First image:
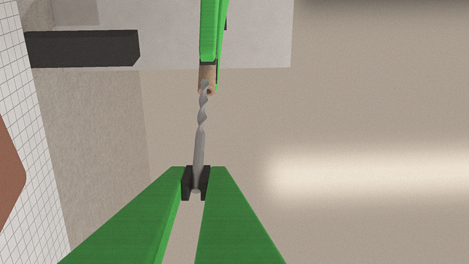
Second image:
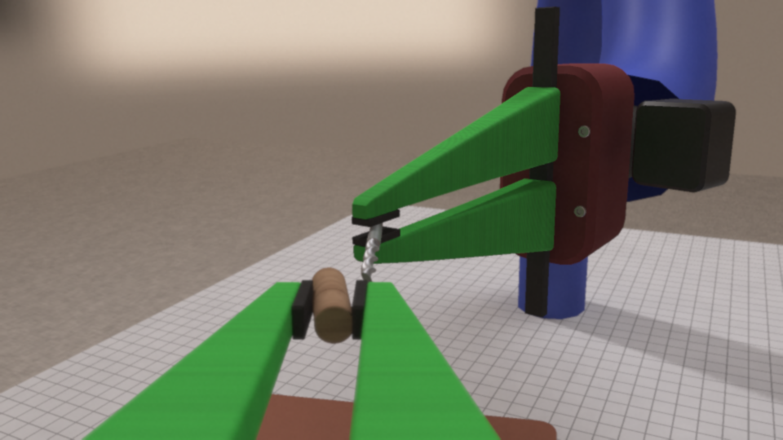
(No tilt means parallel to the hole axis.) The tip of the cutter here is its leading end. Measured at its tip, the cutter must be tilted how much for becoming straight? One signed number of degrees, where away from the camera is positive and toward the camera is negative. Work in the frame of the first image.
-9.2°

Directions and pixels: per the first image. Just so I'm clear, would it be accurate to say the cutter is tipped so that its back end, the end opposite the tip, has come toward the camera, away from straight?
Yes

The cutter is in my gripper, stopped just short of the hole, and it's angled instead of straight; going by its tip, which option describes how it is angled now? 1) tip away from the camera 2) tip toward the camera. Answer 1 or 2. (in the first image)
1

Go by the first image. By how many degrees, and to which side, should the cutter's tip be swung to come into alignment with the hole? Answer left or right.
1.6 degrees, left

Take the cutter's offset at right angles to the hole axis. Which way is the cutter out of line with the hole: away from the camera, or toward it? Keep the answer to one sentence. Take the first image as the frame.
It is out of line toward the camera.

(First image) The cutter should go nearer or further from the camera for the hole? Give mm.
Further, 8.7 mm.

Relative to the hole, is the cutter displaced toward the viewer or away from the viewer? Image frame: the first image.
Toward the viewer

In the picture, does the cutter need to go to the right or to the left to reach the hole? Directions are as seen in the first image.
It needs to go to the right.

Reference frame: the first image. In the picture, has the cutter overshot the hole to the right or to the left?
It has overshot to the left.
